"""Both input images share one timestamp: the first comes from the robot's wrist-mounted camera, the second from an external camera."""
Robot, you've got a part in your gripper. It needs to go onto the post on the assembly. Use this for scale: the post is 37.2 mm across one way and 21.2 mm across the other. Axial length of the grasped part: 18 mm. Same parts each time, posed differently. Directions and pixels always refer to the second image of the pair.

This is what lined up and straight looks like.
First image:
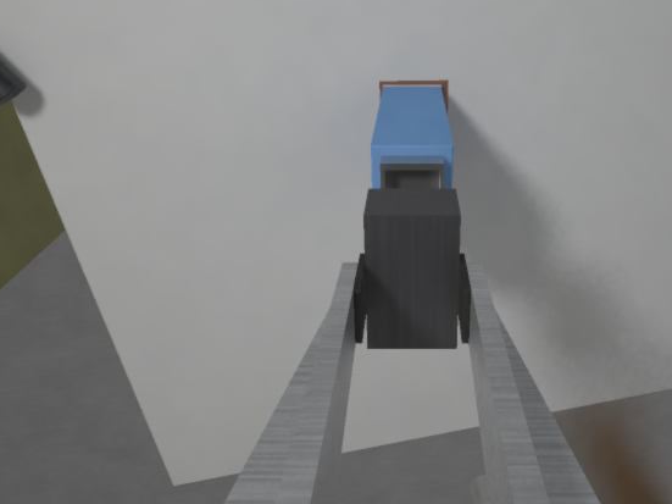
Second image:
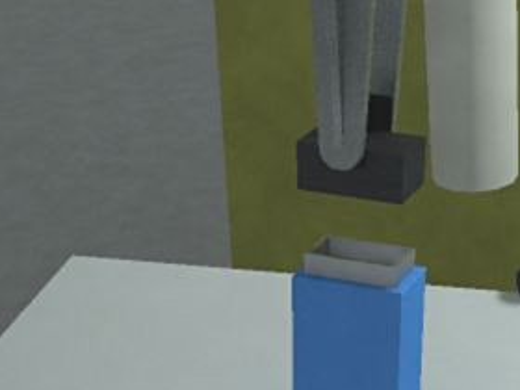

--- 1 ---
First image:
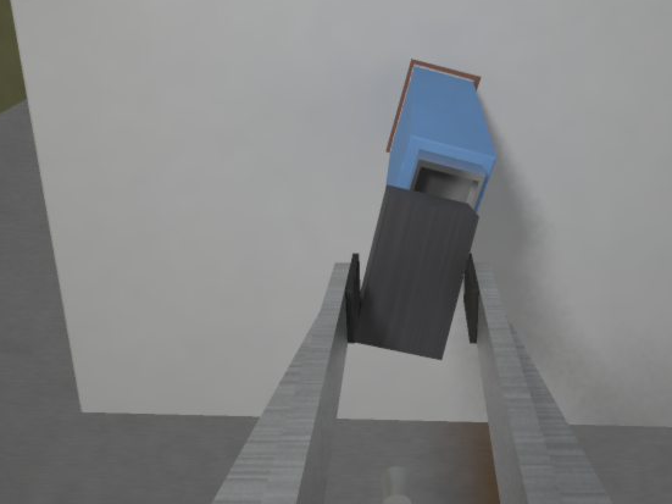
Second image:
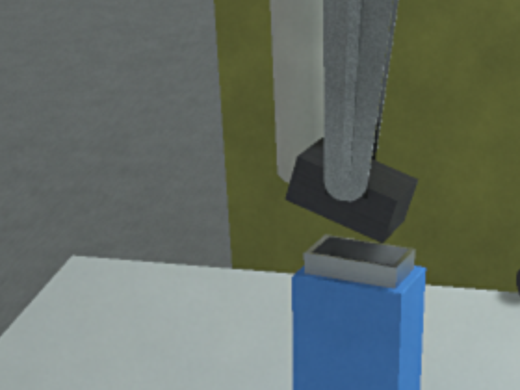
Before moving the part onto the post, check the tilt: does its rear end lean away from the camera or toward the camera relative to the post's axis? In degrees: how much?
6° toward
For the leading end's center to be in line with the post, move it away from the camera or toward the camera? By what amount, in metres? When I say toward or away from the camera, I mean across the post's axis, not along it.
0.0081 m toward
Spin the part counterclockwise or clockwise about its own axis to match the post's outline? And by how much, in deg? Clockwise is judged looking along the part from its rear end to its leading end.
1° clockwise
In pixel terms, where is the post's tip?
(359, 250)
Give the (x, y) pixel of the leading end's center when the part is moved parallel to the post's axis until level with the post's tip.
(344, 242)

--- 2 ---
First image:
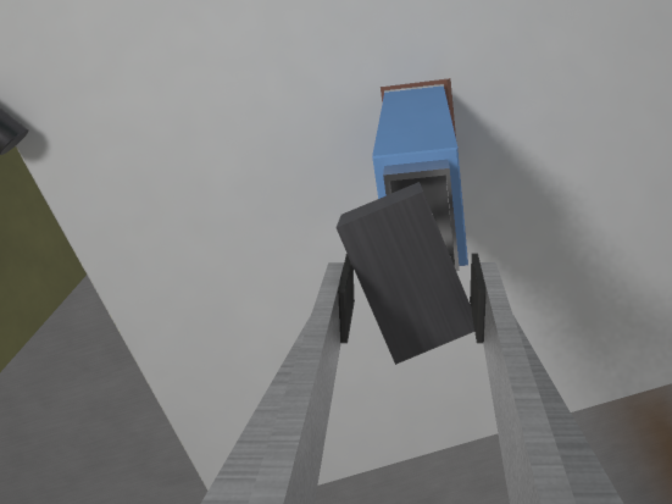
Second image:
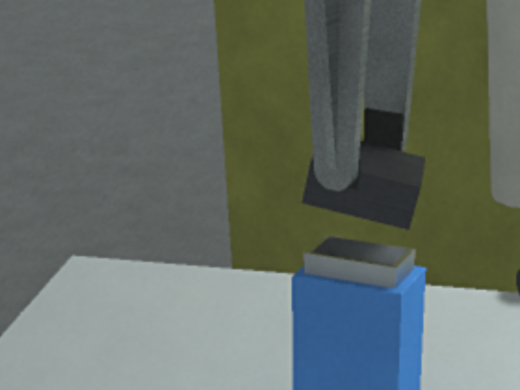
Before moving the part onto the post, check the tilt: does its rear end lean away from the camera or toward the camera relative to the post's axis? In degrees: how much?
9° toward
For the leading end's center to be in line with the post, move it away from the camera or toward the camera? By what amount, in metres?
0.0060 m toward
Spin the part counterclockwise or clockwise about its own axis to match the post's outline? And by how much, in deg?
16° clockwise
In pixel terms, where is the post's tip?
(359, 250)
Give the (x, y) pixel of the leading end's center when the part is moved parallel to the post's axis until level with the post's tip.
(358, 245)

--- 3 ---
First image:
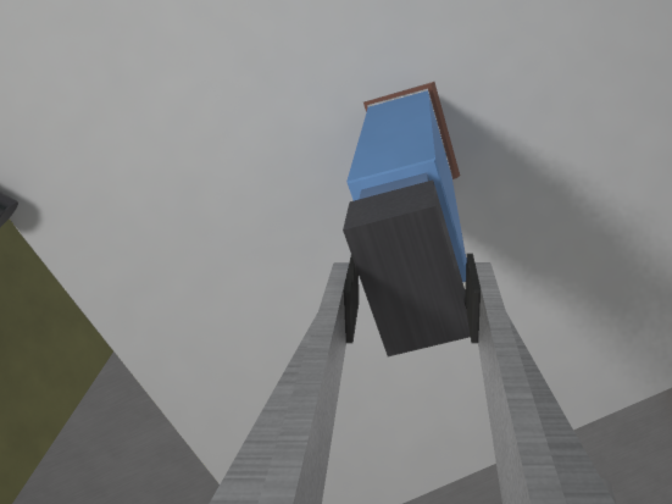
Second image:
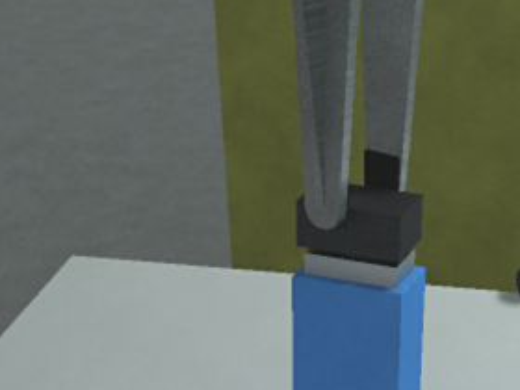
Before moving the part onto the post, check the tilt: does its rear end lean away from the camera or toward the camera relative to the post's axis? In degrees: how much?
0°
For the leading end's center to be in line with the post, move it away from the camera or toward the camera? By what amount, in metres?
0.0001 m toward
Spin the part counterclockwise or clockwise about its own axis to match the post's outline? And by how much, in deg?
0°
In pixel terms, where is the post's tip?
(359, 250)
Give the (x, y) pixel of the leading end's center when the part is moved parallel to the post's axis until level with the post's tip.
(359, 250)

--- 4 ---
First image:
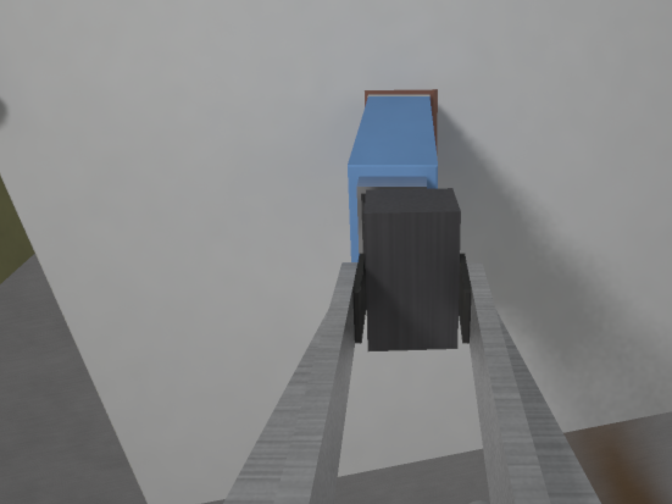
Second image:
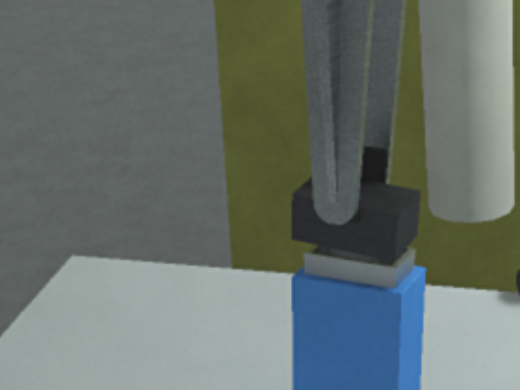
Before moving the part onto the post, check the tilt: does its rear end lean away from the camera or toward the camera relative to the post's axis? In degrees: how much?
4° toward
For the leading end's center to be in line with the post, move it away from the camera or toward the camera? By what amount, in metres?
0.0050 m away
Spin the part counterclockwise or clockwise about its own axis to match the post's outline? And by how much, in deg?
0°
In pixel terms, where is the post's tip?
(359, 250)
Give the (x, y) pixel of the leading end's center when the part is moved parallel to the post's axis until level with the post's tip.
(354, 255)

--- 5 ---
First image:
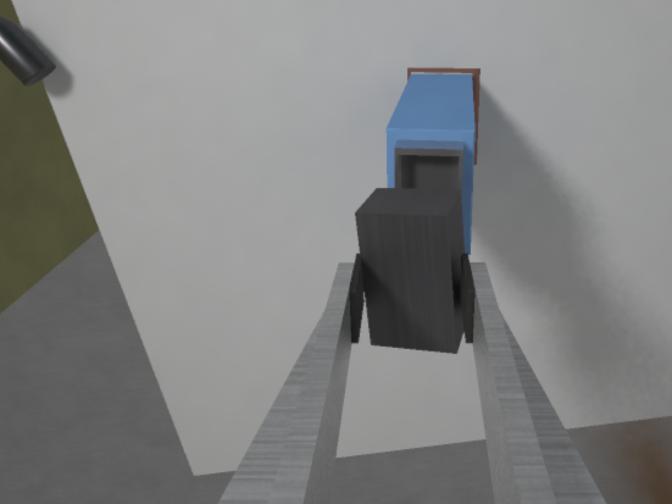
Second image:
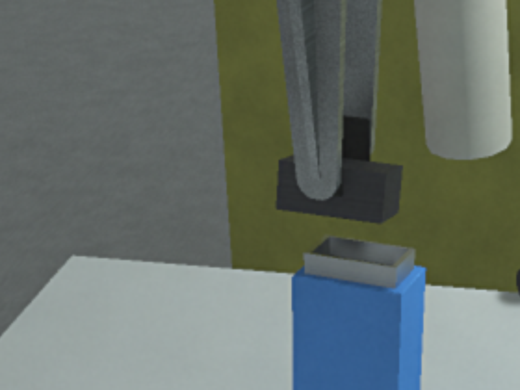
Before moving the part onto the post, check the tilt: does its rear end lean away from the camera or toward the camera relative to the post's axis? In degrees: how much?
10° away
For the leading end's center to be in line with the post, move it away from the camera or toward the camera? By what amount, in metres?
0.0038 m toward
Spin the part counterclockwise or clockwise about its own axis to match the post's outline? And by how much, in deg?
5° clockwise
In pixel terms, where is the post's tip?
(359, 250)
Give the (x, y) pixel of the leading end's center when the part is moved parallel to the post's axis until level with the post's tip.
(337, 246)
